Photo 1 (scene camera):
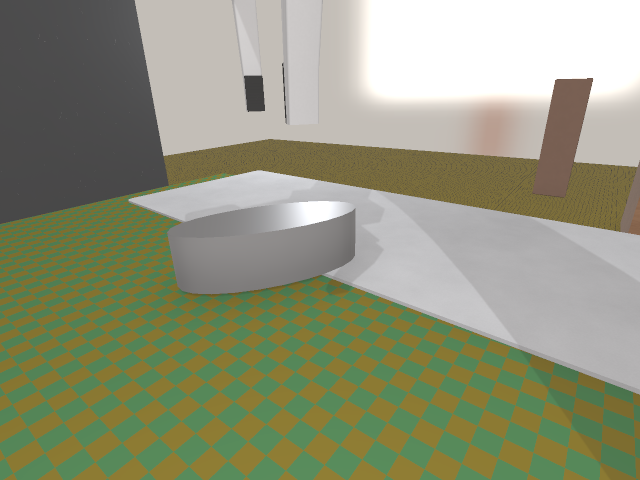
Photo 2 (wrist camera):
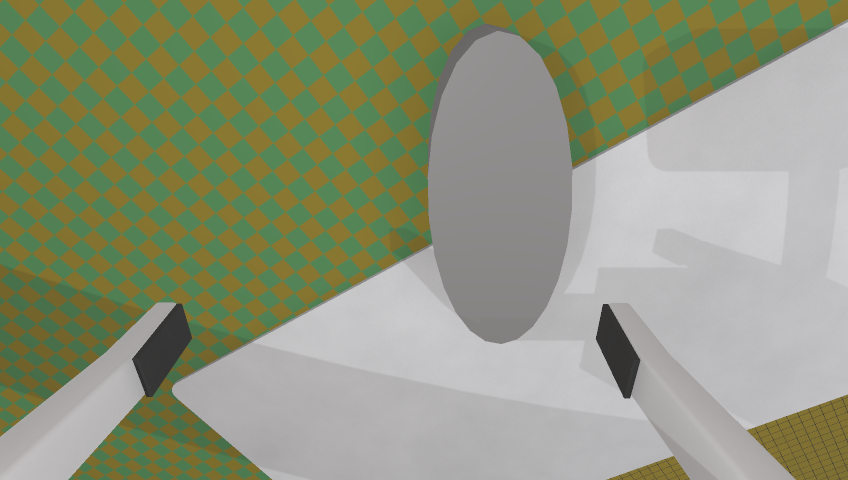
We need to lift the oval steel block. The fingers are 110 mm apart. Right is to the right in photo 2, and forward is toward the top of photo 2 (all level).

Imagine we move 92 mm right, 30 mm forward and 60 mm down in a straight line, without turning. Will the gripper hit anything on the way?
No.
